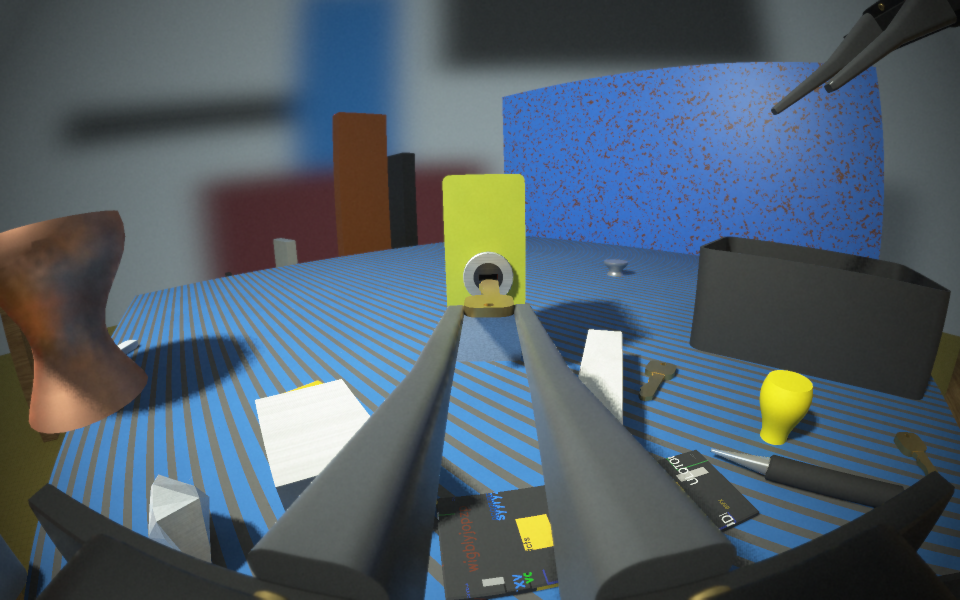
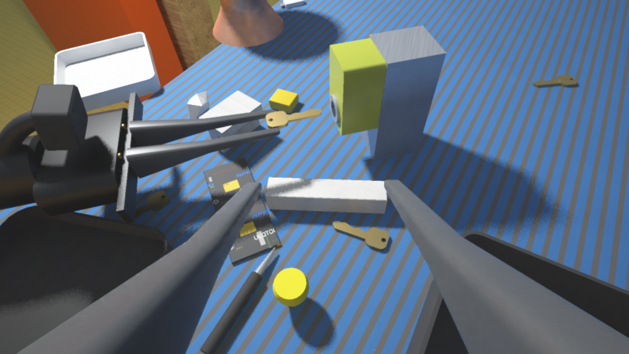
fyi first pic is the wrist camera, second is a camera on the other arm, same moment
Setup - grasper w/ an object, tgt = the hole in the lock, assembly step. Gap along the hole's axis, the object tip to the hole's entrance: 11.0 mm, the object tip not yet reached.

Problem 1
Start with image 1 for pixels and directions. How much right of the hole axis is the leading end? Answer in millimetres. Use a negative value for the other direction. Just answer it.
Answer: +0.1
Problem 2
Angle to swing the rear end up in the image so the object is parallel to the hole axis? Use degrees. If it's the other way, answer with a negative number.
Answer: 0
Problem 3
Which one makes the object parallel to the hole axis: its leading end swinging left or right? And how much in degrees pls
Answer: 0 degrees
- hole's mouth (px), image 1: [488, 277]
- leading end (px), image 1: [488, 282]
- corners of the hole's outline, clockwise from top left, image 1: [478, 274], [497, 274], [497, 280], [478, 280]
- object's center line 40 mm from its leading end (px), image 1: [489, 305]
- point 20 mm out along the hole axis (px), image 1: [488, 286]
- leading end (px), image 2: [321, 111]
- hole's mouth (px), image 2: [333, 108]
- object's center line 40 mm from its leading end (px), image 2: [277, 120]
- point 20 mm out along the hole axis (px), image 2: [311, 113]
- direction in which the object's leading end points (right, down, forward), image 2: [0.97, -0.21, 0.12]
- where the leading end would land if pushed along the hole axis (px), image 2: [333, 109]
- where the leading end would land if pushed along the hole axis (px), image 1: [488, 277]
